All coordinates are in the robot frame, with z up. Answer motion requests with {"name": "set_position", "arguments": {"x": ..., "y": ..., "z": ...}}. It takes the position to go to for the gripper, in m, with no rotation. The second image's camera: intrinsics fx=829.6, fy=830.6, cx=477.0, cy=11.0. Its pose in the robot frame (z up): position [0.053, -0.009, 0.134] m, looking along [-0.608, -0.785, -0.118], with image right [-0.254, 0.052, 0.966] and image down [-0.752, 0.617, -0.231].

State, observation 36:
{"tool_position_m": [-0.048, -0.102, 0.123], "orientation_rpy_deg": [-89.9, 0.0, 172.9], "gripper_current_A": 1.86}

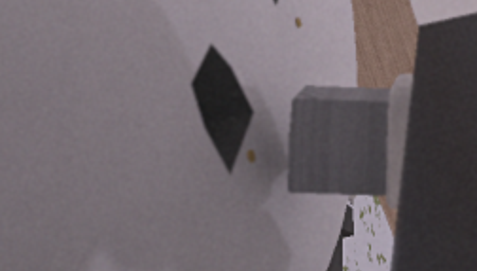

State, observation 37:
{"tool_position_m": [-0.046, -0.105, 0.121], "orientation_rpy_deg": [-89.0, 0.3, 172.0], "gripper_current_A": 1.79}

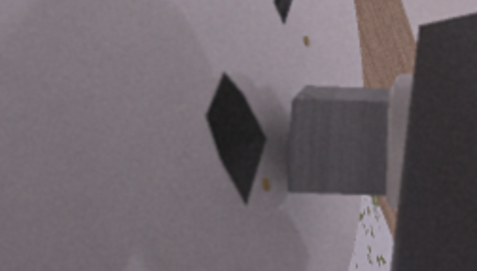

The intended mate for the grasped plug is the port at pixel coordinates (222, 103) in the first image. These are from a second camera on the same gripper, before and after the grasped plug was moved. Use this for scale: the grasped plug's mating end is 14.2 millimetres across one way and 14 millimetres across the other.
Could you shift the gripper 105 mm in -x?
{"name": "set_position", "arguments": {"x": -0.151, "y": -0.105, "z": 0.121}}
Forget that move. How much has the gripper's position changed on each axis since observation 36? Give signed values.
[0.002, -0.003, -0.002]
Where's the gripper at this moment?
[-0.046, -0.105, 0.121]
